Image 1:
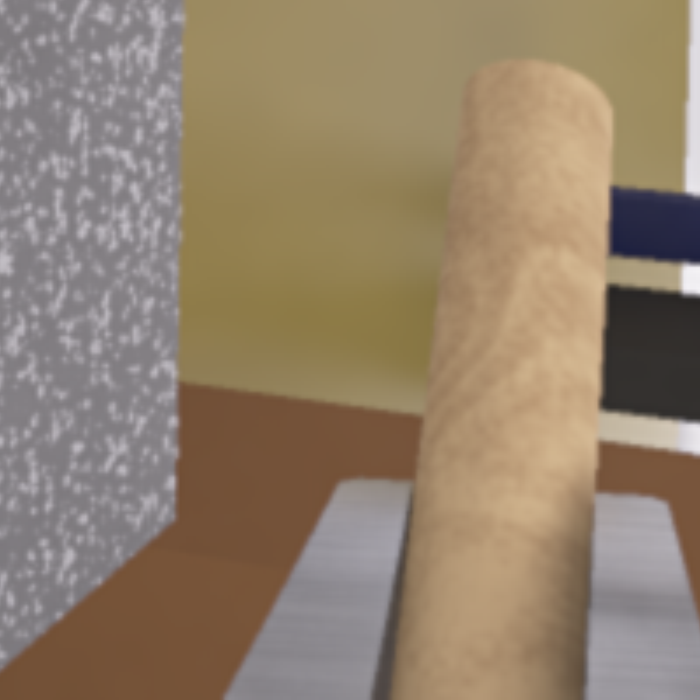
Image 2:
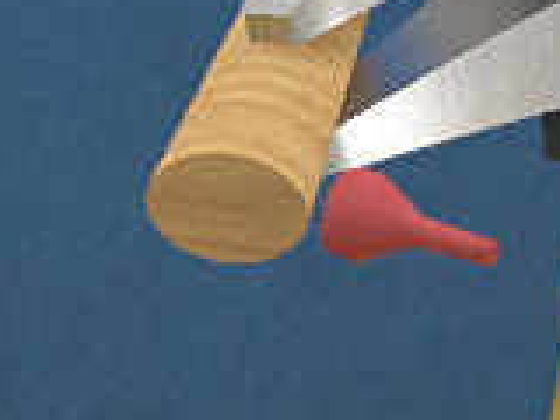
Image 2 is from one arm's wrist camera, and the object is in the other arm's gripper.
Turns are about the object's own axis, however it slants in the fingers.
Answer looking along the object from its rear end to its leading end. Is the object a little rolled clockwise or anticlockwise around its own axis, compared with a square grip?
anticlockwise
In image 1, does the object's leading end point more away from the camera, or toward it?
away
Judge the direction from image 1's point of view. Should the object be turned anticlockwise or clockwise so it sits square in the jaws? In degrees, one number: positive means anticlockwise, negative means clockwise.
-12.4
